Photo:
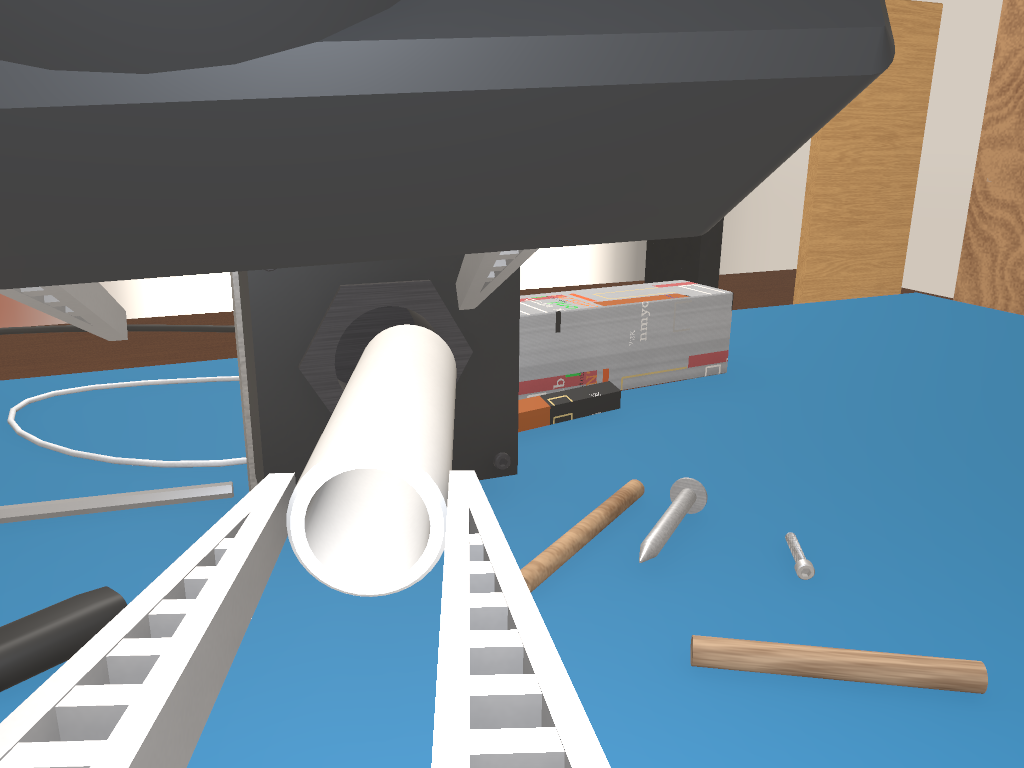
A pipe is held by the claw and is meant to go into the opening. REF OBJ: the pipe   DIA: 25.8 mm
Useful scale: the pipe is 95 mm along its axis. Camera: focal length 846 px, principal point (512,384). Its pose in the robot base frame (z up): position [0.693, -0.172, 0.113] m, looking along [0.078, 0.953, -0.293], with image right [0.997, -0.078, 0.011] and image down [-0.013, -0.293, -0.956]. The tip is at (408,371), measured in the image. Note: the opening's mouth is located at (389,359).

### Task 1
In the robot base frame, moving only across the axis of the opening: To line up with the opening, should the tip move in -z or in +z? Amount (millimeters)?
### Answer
0 mm
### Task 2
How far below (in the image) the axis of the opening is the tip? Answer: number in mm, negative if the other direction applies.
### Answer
0
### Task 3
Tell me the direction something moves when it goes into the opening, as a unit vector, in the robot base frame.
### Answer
[-0.31, 0.95, 0.00]
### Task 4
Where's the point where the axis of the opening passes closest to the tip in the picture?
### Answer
(401,371)
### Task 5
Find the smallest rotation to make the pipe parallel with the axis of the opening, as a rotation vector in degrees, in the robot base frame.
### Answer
[1, 0, 20]
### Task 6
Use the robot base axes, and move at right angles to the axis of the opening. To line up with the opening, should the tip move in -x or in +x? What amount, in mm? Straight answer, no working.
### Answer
-x, 2 mm
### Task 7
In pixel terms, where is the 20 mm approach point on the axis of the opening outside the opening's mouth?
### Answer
(409,379)
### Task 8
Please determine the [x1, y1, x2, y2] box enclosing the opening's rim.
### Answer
[334, 306, 440, 411]
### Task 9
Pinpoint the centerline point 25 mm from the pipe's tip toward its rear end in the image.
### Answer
(401,398)
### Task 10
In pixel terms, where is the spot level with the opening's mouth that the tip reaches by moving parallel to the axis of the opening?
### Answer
(395,360)
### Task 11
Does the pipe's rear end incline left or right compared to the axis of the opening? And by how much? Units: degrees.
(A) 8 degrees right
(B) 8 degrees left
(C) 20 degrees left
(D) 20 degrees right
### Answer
C
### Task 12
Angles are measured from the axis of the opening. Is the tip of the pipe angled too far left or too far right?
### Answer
Too far right
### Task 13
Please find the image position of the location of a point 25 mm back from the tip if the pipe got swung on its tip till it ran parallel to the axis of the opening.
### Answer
(436,399)
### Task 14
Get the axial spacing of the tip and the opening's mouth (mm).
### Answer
13 mm
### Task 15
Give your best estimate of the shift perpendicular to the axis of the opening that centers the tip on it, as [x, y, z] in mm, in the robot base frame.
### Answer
[-1.7, -0.6, 0.2]
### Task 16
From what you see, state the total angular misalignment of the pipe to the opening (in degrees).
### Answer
20 degrees
